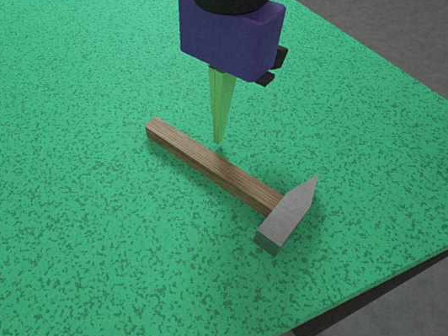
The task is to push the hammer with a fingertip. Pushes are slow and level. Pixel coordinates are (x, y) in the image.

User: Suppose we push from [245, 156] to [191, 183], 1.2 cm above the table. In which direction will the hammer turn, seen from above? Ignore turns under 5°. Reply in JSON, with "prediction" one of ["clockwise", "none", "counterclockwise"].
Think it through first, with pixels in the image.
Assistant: In the image, it goes mostly left.
The center of mass is at [276, 209].
The push's line passes above the center of mass.
Pushing left, above the center of mass, turns it counterclockwise.
Answer: {"prediction": "counterclockwise"}
